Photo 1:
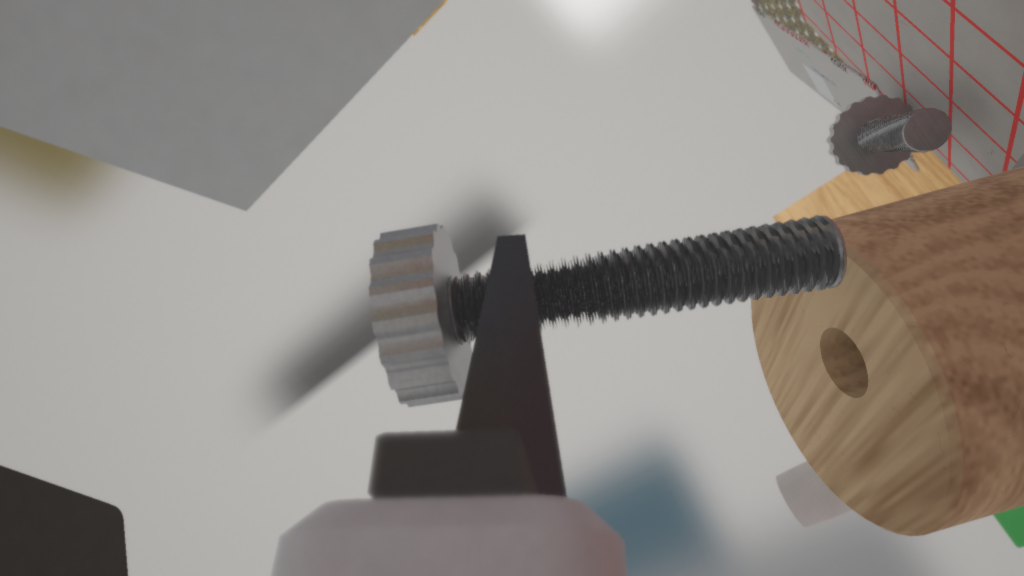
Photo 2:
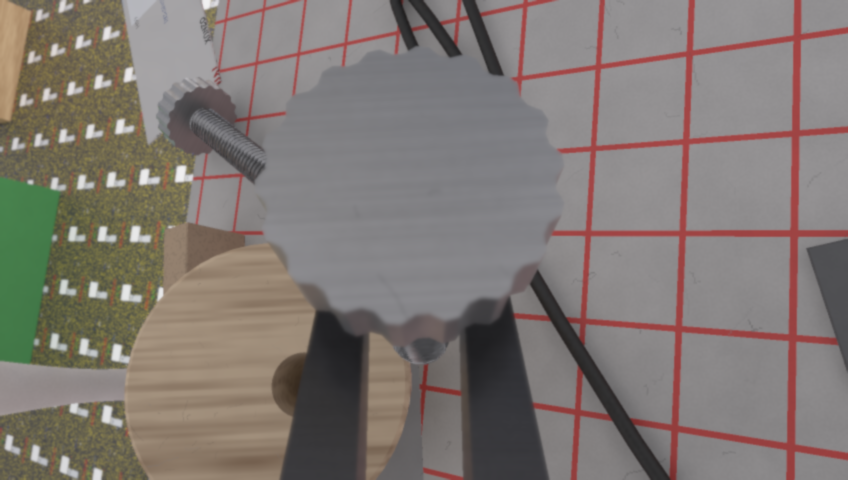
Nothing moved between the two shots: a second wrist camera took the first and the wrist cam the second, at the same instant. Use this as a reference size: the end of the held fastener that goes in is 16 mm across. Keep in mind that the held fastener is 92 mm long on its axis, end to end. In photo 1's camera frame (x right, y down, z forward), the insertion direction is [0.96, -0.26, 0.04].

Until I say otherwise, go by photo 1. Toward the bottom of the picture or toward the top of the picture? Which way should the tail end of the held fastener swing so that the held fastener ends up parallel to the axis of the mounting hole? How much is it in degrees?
7° down
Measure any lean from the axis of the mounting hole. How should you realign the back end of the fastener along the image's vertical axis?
Tilt it down
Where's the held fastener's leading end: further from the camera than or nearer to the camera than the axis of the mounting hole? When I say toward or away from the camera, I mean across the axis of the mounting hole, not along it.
Nearer
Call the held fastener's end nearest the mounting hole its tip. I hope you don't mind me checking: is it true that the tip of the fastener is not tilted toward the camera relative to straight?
No
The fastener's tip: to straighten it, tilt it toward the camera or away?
Away, by 5°.
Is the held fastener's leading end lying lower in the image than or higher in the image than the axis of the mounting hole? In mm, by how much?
24.4 mm higher
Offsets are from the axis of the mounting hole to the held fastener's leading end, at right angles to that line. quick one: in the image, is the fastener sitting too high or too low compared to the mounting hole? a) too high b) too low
a
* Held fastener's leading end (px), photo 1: (828, 251)
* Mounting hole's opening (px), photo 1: (842, 362)
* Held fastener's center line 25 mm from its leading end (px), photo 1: (707, 270)
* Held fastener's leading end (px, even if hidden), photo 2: (420, 335)
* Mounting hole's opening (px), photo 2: (303, 385)
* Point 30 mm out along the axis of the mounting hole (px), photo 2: (280, 386)
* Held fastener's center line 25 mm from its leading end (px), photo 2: (418, 311)
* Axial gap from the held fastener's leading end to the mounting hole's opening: 7.3 mm
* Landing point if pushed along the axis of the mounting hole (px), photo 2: (420, 337)
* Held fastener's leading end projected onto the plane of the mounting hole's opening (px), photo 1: (861, 242)
